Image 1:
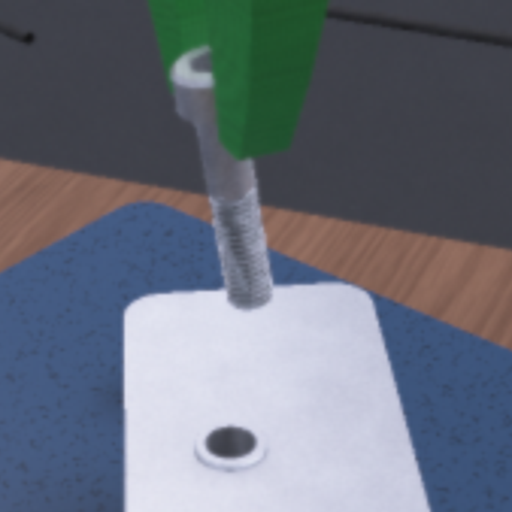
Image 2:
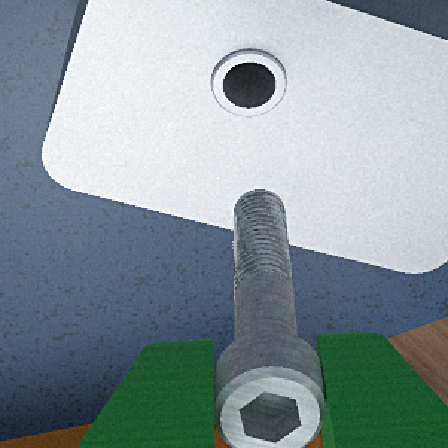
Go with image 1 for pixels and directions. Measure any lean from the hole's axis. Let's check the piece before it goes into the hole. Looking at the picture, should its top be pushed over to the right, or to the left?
Right
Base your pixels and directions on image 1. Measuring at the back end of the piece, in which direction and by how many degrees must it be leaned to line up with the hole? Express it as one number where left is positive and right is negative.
-6.5°
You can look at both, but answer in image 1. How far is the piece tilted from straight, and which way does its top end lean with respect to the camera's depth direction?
4.6 degrees, top end toward the camera
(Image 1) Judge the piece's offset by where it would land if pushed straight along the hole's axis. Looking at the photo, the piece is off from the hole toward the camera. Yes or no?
No
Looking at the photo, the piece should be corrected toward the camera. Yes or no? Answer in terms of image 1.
Yes
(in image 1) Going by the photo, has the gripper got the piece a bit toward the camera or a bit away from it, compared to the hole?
A bit away from the camera, 2 mm.
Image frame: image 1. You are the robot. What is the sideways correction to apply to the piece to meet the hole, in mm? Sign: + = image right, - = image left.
-4 mm
